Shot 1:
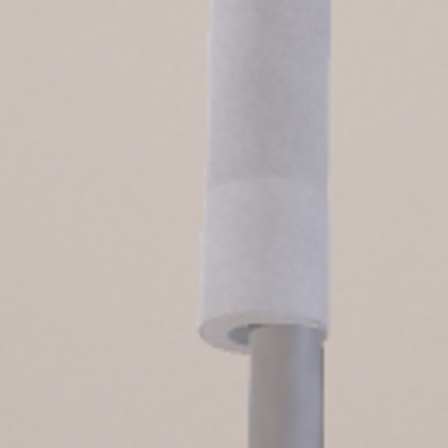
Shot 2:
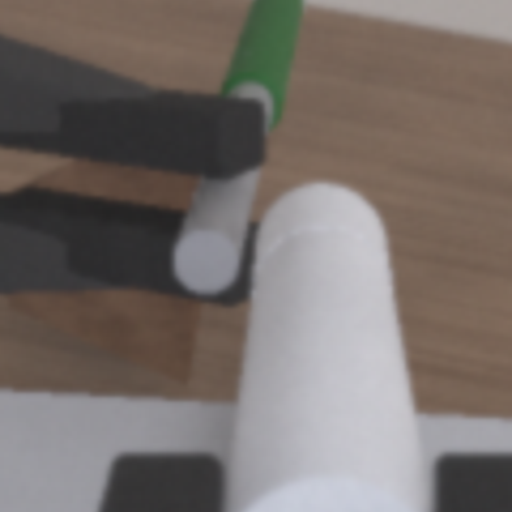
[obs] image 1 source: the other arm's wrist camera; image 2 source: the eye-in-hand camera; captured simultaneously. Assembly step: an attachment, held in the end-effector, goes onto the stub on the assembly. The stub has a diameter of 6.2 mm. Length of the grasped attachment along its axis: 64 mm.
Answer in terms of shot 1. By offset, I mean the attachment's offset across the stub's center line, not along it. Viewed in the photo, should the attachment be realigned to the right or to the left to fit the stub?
Right
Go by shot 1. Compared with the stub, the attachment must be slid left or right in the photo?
Right
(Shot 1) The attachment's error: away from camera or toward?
Away from the camera.
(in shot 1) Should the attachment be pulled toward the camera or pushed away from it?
pulled
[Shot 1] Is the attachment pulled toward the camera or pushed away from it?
pushed
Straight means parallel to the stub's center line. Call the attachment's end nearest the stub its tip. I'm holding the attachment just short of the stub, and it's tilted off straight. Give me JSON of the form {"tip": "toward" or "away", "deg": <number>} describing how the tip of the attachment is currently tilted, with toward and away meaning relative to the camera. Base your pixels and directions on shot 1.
{"tip": "toward", "deg": 2}
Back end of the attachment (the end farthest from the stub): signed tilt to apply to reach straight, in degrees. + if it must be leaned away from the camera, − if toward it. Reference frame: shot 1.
-2°
